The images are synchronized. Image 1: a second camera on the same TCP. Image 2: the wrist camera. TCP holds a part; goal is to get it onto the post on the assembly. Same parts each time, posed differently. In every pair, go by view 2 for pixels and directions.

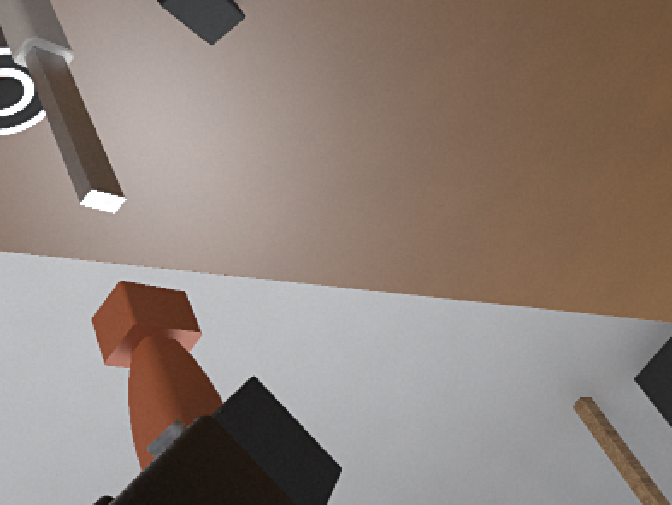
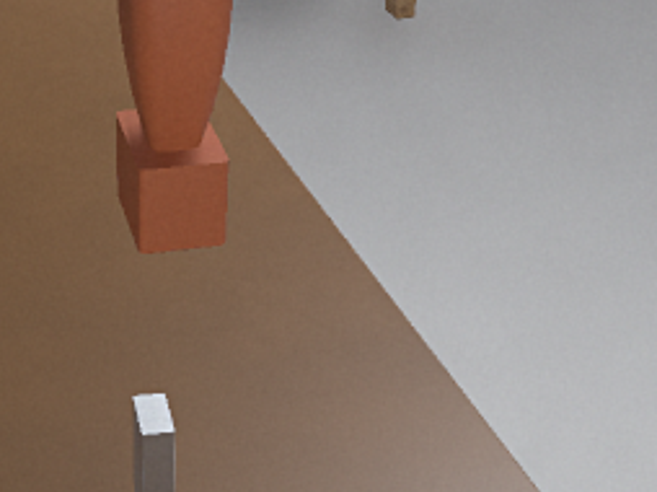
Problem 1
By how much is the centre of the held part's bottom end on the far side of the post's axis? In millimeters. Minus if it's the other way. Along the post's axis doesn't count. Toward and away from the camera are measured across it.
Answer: +1.2
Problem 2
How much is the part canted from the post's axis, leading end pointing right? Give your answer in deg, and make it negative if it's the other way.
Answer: 0
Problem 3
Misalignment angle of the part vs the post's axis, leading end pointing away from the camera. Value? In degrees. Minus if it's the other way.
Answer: +3
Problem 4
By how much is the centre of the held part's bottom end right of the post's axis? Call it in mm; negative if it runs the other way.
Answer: +2.0
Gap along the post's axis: 27.7 mm

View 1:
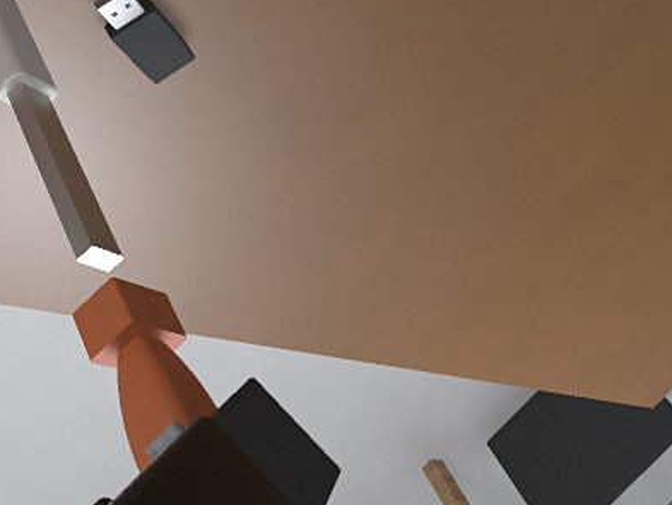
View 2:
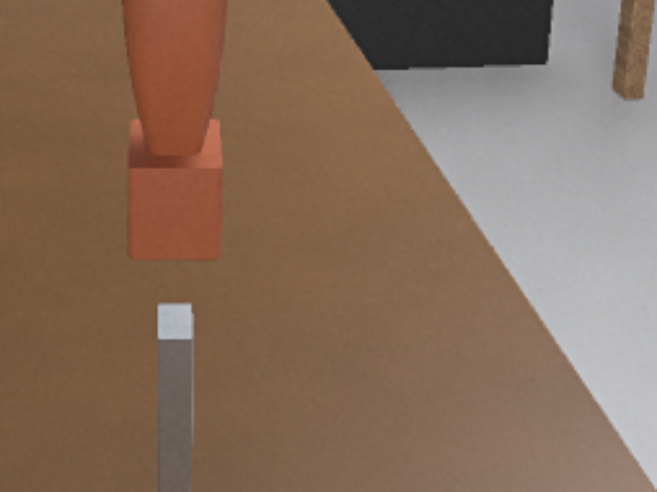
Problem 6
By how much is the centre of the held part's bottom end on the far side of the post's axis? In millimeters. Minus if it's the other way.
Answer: 0.0
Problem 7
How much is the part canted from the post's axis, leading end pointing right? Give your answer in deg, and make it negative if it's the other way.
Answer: 0
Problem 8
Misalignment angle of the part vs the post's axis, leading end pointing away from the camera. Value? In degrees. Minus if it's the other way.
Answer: 0
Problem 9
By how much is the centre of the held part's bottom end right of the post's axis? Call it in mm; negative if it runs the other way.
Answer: 0.0
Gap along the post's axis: 12.0 mm

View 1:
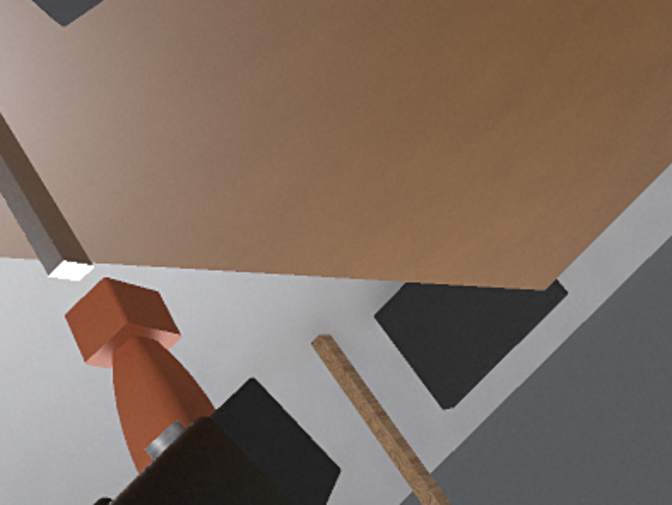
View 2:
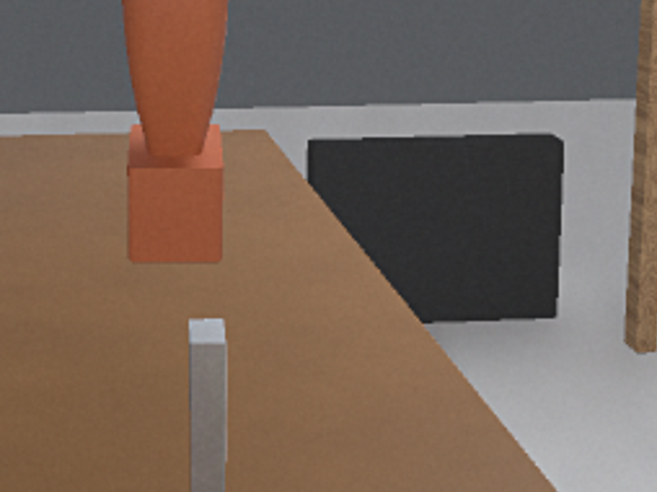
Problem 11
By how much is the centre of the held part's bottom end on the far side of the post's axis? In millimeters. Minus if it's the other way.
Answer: 0.0
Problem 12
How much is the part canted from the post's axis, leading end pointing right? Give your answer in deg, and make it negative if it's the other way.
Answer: 0
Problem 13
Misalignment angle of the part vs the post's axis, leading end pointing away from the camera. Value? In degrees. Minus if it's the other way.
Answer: +8
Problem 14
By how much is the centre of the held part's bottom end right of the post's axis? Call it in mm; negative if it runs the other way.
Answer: -3.7
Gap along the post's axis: 11.4 mm
